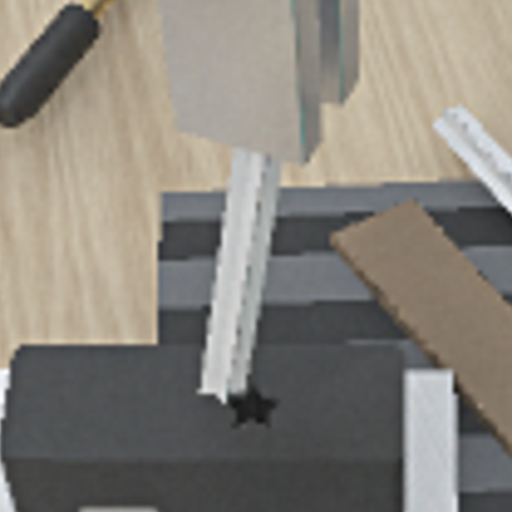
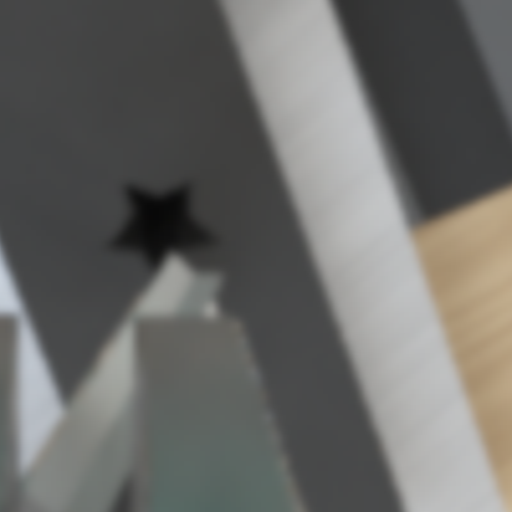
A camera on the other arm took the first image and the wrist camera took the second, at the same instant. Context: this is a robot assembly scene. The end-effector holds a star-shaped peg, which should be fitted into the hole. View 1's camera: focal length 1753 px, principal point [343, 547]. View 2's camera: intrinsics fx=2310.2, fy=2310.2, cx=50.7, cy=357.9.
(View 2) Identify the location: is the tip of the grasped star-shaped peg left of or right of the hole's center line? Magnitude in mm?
1.7 mm right
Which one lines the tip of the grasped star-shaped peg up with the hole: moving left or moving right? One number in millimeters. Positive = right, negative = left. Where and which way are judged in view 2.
-1.7
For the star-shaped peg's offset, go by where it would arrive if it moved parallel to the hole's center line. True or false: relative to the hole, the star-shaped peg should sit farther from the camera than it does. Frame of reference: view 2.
False
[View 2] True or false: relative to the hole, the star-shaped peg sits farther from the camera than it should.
True
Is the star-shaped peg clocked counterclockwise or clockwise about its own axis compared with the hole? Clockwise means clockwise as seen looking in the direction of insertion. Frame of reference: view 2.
Clockwise
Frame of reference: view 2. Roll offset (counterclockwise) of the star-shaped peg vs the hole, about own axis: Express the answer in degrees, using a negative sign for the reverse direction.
-22
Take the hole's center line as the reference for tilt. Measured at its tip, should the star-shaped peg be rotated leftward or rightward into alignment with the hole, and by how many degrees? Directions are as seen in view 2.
Leftward, 7°
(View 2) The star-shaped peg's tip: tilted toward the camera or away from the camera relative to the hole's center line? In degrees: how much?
8 deg away
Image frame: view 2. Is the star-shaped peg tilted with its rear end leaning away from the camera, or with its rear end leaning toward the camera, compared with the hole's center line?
Toward
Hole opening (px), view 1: [253, 407]
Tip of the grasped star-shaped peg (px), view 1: [221, 386]
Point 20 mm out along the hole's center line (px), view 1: [247, 337]
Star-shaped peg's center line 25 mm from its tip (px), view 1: [236, 287]
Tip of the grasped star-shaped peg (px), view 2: [185, 298]
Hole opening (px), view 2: [160, 227]
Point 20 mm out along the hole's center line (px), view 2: [167, 291]
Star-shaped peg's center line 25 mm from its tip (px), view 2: [155, 353]
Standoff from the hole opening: 6.6 mm
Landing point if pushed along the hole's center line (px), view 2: [183, 277]
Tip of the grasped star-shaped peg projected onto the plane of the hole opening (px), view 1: [223, 408]
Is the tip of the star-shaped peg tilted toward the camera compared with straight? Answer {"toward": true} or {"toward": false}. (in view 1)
{"toward": true}
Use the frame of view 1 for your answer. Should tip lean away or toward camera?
away
